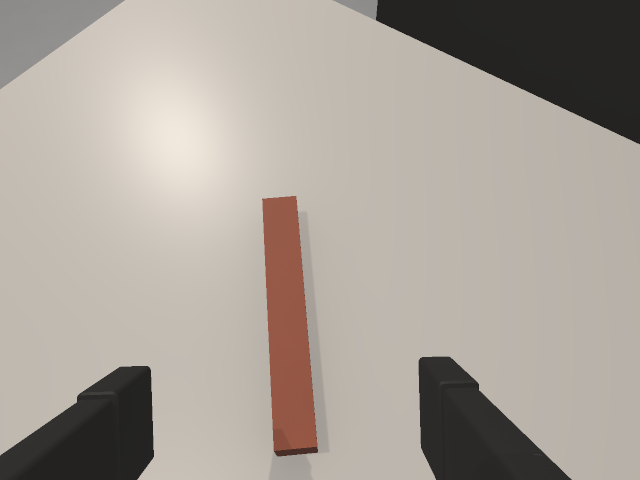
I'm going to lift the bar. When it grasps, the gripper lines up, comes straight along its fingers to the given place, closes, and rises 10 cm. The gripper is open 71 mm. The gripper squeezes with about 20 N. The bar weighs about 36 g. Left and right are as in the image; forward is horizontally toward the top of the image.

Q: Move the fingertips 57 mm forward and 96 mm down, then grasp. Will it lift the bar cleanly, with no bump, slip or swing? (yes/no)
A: yes
